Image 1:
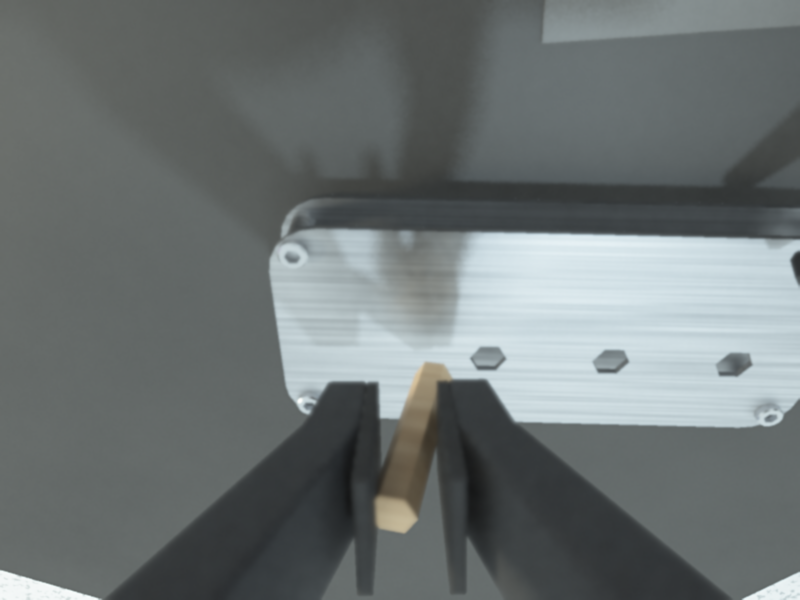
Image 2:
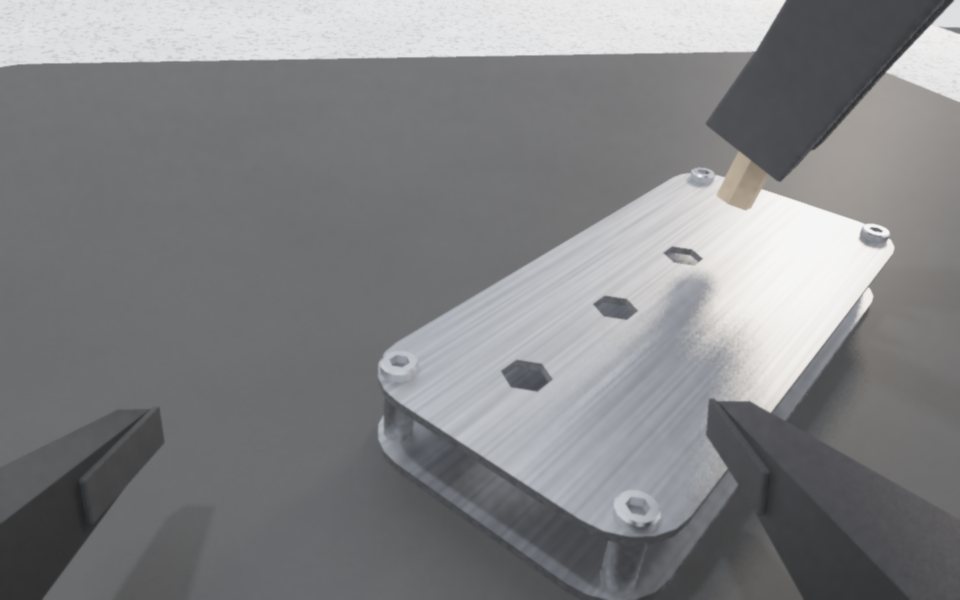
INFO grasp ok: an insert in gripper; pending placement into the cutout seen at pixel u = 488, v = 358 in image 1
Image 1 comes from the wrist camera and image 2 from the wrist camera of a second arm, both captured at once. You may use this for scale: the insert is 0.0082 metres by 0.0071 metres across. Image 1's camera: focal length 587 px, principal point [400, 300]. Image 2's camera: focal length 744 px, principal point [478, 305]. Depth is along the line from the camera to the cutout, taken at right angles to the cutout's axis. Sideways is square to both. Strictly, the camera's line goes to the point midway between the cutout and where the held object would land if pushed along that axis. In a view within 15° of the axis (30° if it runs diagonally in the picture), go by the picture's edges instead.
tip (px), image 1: [434, 376]
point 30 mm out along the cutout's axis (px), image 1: [503, 467]
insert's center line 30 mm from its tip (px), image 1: [403, 477]
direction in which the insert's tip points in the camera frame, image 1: [0.22, -0.46, 0.86]
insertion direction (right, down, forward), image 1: [0.02, -0.60, 0.80]
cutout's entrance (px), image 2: [683, 255]
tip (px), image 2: [733, 202]
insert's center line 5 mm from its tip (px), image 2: [744, 180]
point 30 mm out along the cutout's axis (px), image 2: [718, 117]
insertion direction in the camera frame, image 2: [-0.07, 0.83, 0.55]
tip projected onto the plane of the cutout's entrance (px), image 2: [722, 241]
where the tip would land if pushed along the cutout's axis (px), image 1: [433, 346]

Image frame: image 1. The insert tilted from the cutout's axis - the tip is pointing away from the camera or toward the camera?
away

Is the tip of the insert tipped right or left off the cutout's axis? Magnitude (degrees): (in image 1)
right, 10°

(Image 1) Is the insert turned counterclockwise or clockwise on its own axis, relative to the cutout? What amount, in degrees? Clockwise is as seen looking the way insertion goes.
counterclockwise, 2°

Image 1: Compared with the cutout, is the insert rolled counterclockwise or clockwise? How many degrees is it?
counterclockwise, 2°

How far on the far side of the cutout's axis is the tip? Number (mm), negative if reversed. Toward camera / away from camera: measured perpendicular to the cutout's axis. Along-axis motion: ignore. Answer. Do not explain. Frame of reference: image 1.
-4.9
